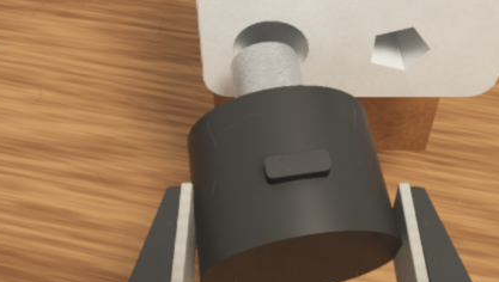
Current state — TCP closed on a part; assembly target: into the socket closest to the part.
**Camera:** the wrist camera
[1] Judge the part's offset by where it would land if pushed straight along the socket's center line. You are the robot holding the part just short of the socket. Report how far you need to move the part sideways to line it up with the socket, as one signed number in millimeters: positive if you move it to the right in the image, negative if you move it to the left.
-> +1.7 mm

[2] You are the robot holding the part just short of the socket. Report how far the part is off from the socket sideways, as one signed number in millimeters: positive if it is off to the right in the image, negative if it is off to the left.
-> -1.7 mm

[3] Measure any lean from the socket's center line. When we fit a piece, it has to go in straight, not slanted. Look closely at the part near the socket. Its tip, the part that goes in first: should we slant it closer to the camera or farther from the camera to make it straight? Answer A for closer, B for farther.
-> B

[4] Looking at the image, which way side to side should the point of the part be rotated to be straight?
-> Right
